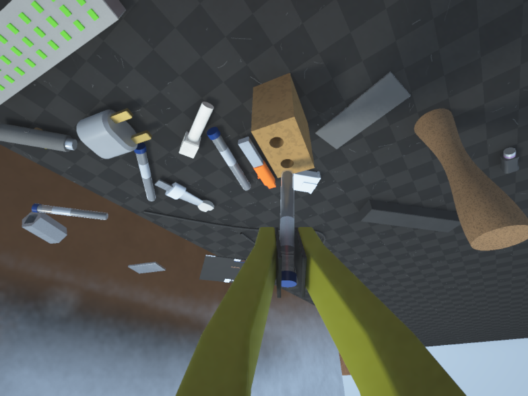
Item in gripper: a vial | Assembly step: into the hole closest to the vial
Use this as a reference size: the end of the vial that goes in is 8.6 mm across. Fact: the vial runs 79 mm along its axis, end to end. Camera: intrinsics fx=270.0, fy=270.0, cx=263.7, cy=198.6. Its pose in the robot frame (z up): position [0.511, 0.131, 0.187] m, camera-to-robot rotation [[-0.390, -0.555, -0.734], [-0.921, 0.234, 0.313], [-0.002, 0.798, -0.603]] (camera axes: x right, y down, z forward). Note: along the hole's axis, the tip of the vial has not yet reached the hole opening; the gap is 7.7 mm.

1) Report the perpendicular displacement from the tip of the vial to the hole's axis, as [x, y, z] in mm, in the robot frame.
[1.5, -0.7, 0.0]

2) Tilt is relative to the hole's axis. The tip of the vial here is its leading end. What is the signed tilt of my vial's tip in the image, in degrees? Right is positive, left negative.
3°

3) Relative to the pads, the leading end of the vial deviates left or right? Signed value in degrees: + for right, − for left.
+3

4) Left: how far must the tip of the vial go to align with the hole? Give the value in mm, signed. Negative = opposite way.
-0.3

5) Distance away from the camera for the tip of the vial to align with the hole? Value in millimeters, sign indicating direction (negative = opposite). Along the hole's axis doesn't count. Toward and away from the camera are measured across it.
-1.6

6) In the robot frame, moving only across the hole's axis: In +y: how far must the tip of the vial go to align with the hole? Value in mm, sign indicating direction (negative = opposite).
-0.7
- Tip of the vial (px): (287, 173)
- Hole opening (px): (287, 163)
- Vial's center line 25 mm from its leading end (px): (287, 202)
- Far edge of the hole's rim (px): (287, 168)
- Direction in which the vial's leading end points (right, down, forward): [0.06, -0.80, 0.60]
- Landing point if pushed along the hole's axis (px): (286, 165)
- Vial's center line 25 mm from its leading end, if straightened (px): (289, 201)
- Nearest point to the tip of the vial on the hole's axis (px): (287, 171)
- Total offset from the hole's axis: 1.7 mm
